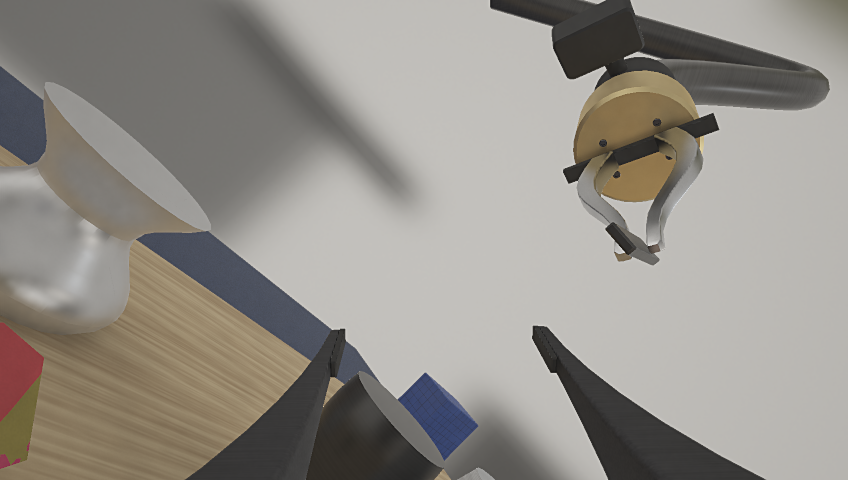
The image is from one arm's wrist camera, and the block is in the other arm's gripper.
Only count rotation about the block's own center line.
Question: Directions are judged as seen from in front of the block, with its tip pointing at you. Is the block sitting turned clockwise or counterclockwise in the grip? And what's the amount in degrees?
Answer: 24 degrees counterclockwise
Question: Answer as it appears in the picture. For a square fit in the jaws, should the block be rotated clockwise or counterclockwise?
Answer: Clockwise
